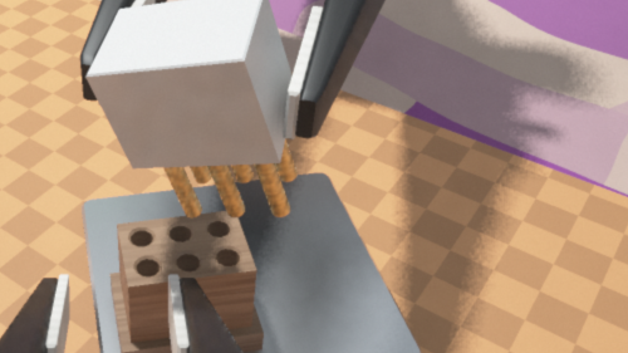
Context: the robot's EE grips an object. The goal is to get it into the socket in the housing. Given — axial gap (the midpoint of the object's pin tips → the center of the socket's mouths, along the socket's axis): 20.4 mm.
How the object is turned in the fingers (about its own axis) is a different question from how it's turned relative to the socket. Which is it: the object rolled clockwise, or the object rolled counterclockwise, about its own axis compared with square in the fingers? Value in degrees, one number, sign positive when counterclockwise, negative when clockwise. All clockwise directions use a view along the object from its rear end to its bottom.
1
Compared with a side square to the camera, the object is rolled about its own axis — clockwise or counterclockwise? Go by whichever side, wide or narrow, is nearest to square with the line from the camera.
Clockwise
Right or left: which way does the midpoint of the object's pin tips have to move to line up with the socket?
Left
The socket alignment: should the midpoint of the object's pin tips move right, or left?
Left
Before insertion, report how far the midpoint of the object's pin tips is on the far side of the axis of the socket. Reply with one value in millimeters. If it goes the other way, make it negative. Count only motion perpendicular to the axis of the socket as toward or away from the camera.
-6
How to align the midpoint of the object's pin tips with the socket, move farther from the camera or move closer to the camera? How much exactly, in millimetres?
6 mm farther
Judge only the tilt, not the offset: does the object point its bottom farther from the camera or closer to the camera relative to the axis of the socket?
Farther
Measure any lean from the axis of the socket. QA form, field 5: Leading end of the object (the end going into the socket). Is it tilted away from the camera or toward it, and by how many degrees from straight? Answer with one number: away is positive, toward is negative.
5°
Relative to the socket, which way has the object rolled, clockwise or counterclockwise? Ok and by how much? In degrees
26° clockwise
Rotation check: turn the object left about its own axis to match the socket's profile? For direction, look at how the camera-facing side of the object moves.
No
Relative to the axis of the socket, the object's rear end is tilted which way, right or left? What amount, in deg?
18° left
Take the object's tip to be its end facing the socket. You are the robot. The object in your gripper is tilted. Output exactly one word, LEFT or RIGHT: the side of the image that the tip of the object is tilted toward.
RIGHT
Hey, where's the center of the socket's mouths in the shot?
(184, 246)
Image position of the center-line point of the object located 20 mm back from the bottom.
(207, 111)
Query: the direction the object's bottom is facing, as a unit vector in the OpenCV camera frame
[0.35, 0.74, 0.58]
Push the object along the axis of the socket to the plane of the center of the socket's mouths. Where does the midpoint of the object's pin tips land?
(235, 272)
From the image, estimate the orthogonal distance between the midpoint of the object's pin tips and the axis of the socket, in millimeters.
12
